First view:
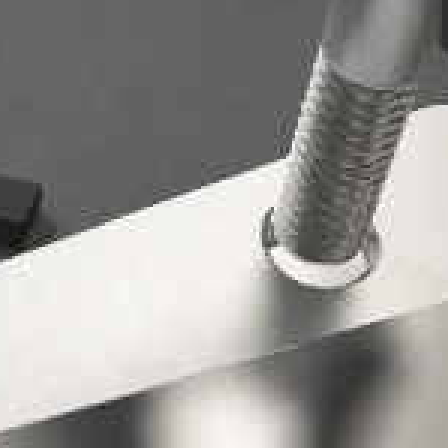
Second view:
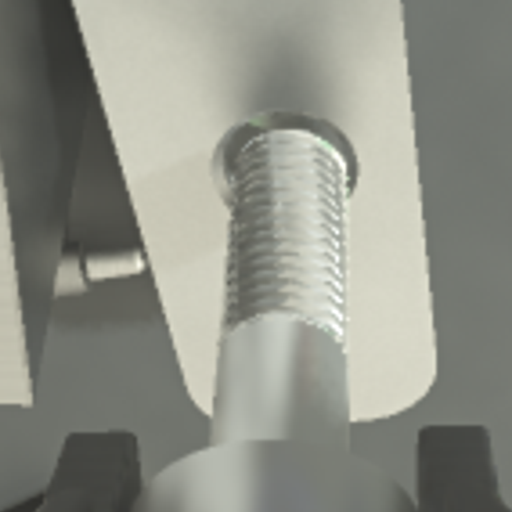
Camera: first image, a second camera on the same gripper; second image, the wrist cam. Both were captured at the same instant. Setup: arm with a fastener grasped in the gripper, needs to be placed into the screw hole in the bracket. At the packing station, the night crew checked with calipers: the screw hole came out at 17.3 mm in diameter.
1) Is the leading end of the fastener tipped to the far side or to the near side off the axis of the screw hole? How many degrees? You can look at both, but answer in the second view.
0 degrees
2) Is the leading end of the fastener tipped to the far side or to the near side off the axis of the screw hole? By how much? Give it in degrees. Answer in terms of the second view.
0 degrees
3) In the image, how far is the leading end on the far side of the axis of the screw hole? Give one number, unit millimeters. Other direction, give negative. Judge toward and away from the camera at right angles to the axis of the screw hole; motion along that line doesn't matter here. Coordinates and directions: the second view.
-1
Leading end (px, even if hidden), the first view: (317, 230)
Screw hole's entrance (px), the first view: (321, 238)
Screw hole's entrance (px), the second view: (284, 171)
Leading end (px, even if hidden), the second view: (290, 174)
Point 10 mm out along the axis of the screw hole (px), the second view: (285, 216)
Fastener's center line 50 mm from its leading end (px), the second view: (279, 443)
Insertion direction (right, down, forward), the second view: [-0.05, -0.71, 0.70]
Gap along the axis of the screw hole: 1 mm
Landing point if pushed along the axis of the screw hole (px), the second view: (290, 168)
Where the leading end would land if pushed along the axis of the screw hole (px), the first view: (316, 236)
